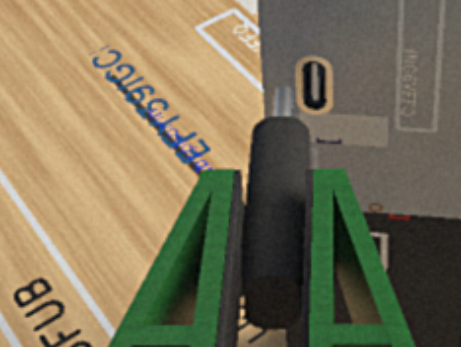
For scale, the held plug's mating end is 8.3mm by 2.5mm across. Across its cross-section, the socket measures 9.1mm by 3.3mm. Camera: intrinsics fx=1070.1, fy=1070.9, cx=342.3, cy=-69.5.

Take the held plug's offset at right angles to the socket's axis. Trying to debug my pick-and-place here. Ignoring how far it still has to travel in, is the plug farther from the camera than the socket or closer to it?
Farther
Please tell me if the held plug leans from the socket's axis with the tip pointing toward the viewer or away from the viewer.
Away
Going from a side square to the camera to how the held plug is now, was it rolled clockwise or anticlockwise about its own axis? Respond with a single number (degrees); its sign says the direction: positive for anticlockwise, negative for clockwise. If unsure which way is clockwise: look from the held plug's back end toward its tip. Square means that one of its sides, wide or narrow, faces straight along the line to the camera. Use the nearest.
4
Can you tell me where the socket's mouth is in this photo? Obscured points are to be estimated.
(314, 85)
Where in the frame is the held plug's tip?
(283, 107)
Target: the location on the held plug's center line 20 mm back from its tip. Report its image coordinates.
(276, 223)
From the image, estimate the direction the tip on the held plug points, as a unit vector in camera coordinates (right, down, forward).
[0.00, -0.54, 0.84]
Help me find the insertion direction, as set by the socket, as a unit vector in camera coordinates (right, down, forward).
[0.09, -0.57, 0.82]
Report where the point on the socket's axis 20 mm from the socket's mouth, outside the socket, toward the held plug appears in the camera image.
(295, 199)
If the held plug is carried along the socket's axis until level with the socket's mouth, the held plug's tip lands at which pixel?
(288, 84)
